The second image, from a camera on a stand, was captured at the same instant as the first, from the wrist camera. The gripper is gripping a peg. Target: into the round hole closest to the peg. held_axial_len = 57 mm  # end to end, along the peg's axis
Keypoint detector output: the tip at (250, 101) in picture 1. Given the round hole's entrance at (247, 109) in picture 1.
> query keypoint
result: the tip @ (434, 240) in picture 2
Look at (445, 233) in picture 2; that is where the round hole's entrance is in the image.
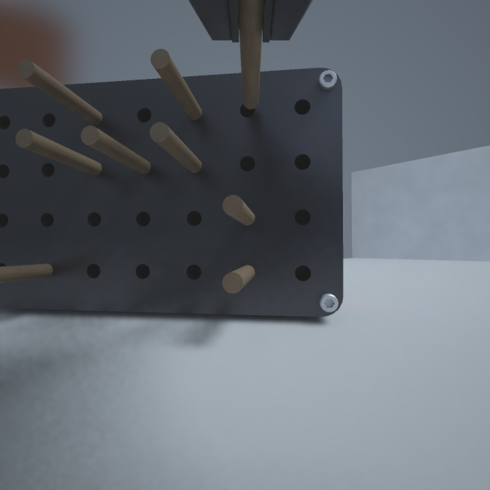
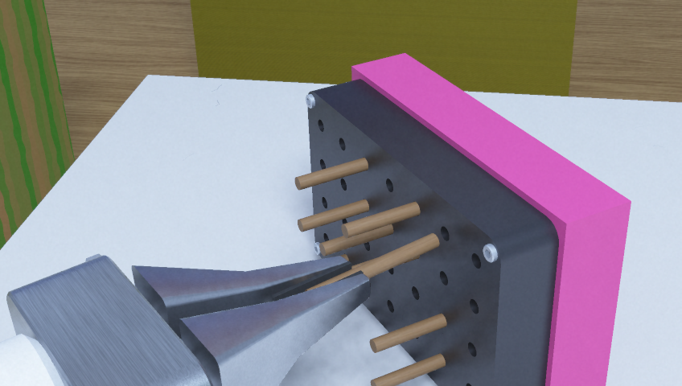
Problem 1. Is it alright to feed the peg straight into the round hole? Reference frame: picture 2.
No. Swing the peg's tail end 5° up in the image and 4° away from the camera, pivoting on its tip. Shift the peg 1 mm up in the image and 2 mm away from the camera. Then slide it straight in.
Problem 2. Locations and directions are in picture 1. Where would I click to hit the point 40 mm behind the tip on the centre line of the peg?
(250, 16)
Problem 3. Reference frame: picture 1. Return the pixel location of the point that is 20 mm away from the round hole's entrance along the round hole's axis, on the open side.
(239, 79)
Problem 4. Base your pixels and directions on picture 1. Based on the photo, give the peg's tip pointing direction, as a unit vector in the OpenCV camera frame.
[0.00, 0.00, 1.00]
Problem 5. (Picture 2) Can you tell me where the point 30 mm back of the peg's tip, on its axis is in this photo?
(371, 269)
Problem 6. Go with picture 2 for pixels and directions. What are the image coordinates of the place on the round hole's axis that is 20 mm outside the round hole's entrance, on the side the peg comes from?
(400, 248)
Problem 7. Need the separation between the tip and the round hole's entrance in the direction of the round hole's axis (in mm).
6 mm
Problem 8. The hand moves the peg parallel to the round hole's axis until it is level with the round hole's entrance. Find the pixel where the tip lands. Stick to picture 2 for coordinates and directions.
(447, 235)
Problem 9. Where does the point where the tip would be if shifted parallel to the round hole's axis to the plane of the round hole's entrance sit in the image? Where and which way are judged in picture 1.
(252, 109)
